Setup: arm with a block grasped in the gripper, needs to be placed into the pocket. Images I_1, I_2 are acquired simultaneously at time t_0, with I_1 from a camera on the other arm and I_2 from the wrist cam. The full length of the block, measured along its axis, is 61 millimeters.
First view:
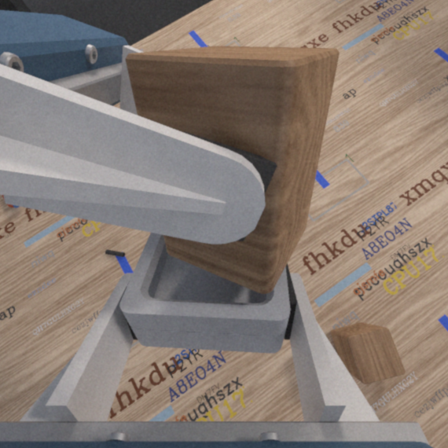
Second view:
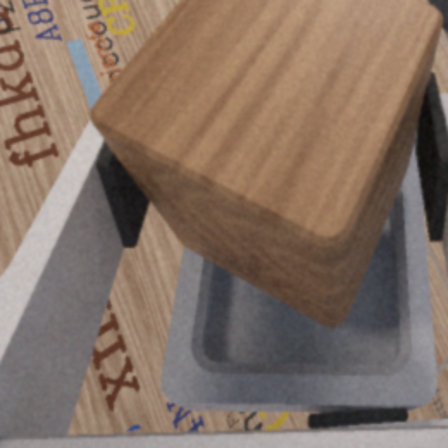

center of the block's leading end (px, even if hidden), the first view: [240, 239]
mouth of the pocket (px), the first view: [213, 250]
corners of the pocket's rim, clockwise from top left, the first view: [173, 215], [265, 218], [268, 300], [143, 294]
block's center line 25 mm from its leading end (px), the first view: [240, 180]
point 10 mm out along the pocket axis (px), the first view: [211, 232]
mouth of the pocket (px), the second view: [307, 251]
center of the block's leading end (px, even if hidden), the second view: [299, 196]
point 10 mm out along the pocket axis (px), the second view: [308, 238]
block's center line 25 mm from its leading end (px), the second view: [292, 153]
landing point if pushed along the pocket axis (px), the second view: [298, 203]
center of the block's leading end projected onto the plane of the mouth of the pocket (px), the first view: [240, 247]
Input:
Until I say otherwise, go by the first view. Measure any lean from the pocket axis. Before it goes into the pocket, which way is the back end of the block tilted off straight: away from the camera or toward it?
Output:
The back end is tilted 5° away from the camera.
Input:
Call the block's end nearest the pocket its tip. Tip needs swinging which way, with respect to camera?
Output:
Away from the camera.
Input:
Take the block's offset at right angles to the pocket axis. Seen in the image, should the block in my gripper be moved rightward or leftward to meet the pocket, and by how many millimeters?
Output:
Leftward, 11 mm
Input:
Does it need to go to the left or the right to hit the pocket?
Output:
left
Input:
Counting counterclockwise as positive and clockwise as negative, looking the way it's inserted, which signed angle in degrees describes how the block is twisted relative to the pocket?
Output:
-25°
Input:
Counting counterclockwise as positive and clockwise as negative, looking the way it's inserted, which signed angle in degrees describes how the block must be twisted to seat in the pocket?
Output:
25°
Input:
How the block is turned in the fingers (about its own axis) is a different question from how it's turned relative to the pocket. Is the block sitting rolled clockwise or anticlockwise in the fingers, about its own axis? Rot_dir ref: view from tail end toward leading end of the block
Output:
clockwise
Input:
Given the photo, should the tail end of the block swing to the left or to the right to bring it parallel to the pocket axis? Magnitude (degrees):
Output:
0 degrees
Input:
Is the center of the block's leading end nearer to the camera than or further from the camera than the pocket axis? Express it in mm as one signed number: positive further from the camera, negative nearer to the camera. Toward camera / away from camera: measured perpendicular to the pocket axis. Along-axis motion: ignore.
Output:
1
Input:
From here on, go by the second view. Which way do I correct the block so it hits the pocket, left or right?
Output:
right
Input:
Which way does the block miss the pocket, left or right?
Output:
left
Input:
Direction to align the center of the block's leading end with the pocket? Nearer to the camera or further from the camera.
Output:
nearer
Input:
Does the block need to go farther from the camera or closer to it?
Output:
Closer to the camera, by 10 mm.
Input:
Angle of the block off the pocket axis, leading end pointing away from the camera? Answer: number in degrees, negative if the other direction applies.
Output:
0
